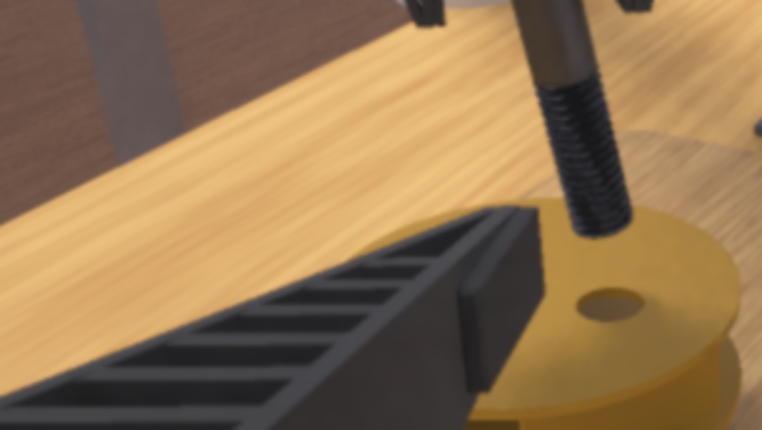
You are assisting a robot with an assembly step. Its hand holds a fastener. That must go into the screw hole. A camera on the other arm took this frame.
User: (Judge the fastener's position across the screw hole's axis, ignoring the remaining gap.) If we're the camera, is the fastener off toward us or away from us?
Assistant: away from us
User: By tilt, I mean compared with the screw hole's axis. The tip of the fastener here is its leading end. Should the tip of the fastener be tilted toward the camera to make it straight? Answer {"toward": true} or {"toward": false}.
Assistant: {"toward": true}
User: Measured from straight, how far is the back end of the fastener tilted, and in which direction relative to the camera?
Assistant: 4°, toward the camera
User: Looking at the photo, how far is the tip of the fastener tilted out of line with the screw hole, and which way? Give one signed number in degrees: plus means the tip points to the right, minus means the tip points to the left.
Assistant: 9°
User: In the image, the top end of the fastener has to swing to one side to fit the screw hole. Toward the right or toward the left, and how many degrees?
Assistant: Toward the right, 9°
